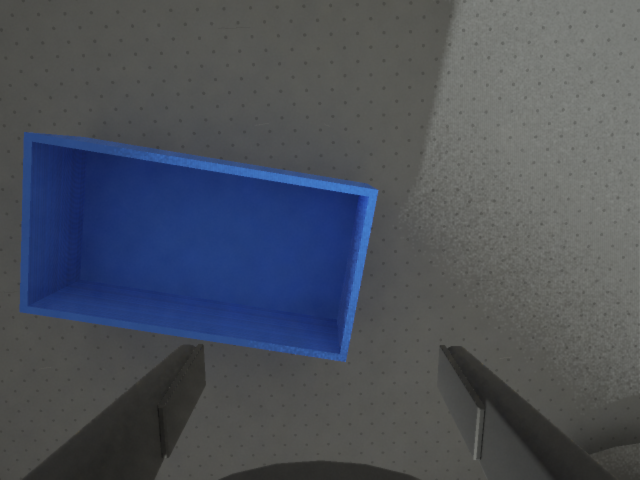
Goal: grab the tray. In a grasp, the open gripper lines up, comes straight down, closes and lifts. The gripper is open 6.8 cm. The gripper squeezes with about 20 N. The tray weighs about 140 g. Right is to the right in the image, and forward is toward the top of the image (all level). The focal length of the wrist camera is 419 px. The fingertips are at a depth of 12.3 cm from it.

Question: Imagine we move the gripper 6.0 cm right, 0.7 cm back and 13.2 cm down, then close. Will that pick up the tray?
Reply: No.

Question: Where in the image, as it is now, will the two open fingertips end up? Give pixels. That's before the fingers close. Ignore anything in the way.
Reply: (365, 269) and (477, 269)
